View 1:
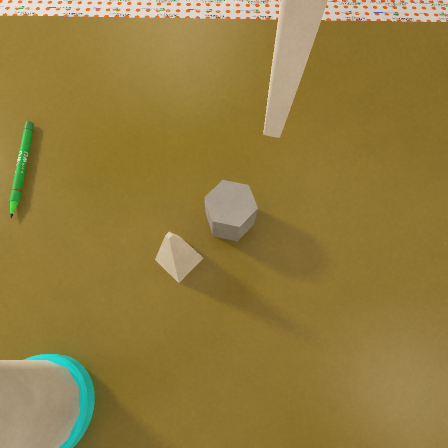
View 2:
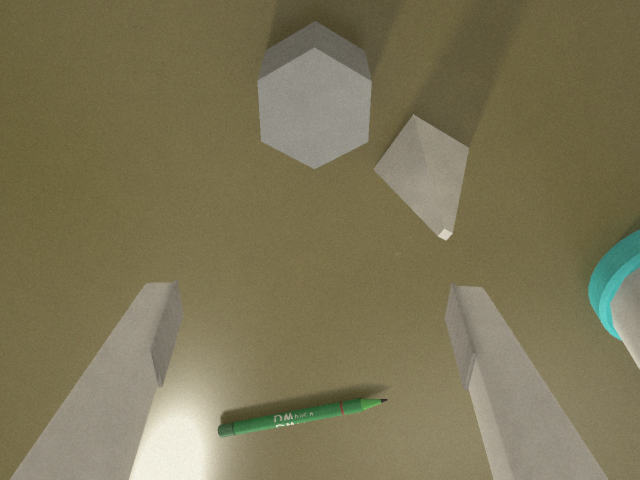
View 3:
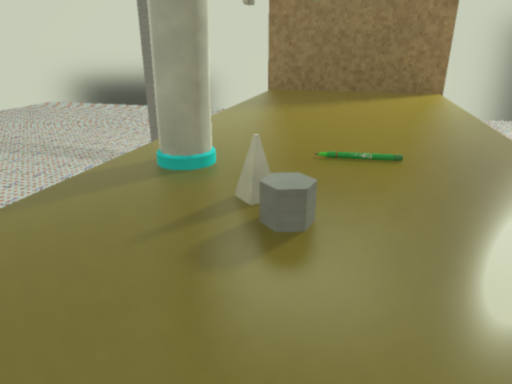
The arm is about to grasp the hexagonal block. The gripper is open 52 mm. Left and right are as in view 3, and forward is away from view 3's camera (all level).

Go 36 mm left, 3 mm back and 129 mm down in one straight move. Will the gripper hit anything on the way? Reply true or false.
false
